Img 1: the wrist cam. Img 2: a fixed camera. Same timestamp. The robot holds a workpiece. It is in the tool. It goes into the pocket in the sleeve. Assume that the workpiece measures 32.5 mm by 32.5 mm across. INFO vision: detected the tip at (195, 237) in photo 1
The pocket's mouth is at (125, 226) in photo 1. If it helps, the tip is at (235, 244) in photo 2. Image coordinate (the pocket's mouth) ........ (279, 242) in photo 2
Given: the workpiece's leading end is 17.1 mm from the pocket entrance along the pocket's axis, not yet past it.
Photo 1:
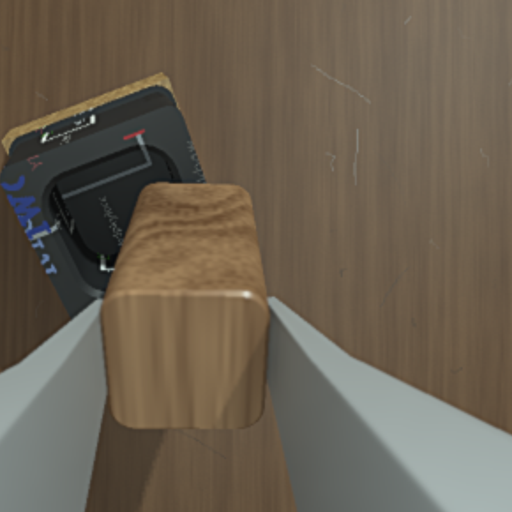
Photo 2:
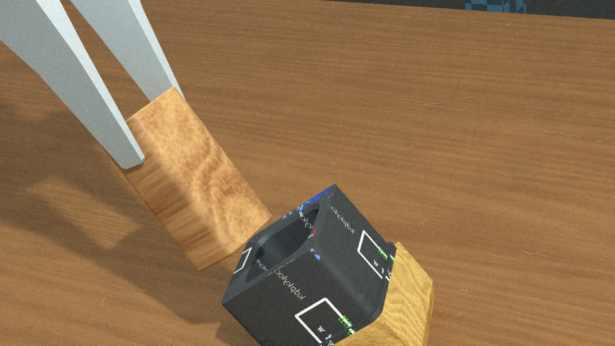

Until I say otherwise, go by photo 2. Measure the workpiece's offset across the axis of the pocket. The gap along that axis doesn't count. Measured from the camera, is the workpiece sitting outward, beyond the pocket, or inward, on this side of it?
Inward
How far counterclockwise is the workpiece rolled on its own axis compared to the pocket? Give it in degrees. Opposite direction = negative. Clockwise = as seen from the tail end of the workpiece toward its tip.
-20
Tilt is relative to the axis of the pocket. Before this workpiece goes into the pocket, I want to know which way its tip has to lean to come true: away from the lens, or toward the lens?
Away from the lens
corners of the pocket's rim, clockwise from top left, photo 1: (36, 189), (160, 142), (204, 259), (92, 302)
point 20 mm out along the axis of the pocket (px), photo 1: (127, 245)
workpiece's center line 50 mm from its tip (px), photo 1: (189, 315)
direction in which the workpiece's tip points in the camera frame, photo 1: [-0.03, -0.51, 0.86]
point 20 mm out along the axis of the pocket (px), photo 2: (251, 211)
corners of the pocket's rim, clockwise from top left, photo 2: (258, 239), (319, 200), (303, 245), (238, 286)
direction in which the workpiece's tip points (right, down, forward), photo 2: [0.59, 0.80, 0.12]
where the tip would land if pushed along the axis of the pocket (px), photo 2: (260, 271)
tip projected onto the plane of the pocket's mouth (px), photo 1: (188, 221)
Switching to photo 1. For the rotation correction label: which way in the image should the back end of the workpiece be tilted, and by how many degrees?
Right, 10°
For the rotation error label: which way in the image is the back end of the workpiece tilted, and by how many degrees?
Left, 10°
